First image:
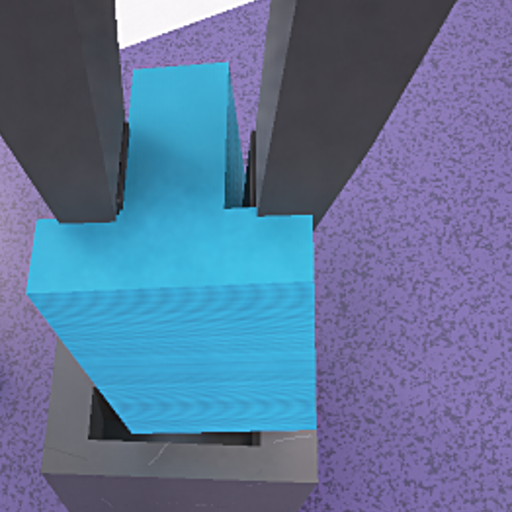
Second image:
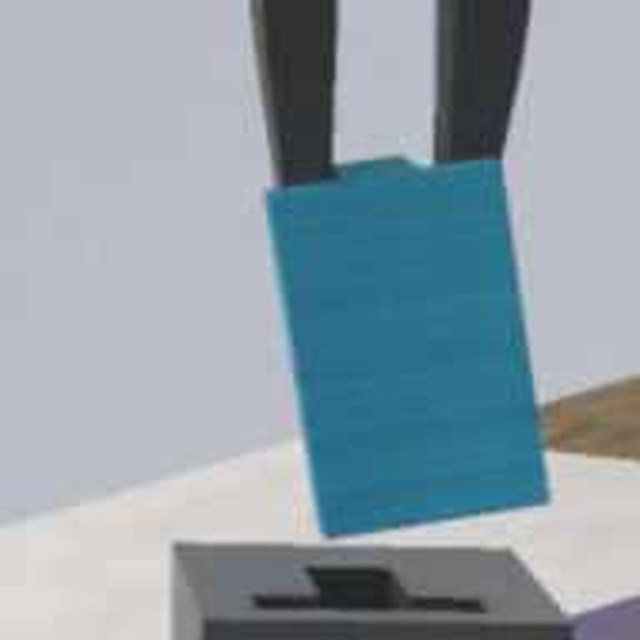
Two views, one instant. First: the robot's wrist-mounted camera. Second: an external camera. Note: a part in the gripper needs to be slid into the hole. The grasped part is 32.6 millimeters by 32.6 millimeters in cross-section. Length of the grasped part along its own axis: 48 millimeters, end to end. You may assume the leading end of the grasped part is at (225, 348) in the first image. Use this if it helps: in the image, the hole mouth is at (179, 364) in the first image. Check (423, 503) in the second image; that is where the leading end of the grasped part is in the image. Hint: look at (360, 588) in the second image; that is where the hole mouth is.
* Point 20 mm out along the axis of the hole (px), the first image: (178, 317)
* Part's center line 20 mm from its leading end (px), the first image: (209, 291)
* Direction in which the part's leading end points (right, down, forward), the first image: [0.11, 0.35, 0.93]
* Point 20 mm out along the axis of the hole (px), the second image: (363, 453)
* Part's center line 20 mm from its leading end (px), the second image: (402, 367)
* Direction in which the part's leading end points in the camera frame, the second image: [0.12, 0.94, 0.32]
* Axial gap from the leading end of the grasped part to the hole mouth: 13.2 mm
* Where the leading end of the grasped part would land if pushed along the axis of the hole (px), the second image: (420, 592)
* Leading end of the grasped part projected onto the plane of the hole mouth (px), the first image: (221, 376)
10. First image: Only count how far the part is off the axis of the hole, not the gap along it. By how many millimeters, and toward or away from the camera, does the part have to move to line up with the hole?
2.2 mm away from the camera.
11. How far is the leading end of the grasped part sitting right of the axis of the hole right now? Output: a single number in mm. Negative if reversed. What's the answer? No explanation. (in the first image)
8.7
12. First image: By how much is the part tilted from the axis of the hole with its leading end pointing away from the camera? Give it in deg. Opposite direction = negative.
0
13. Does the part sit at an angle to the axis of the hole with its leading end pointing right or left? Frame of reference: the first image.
Right
